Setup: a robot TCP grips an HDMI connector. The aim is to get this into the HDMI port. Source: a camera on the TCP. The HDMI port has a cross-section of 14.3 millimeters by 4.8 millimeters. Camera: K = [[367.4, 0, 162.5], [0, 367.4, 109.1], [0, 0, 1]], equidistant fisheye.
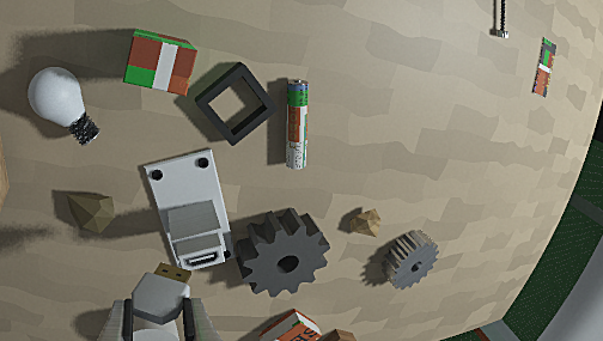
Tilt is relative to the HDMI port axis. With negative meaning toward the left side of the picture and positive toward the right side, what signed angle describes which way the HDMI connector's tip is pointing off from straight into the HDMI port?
+27°
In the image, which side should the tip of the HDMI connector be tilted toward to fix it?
Left
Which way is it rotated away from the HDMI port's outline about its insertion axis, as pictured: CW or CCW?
CW
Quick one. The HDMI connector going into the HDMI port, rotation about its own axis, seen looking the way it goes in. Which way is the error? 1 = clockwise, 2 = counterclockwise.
1
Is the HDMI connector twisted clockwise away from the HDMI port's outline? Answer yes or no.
Yes
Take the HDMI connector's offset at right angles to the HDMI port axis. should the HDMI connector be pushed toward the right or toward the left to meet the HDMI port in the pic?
toward the right
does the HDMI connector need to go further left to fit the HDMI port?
no
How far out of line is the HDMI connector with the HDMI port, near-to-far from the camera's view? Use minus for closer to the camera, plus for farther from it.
-2.2 mm
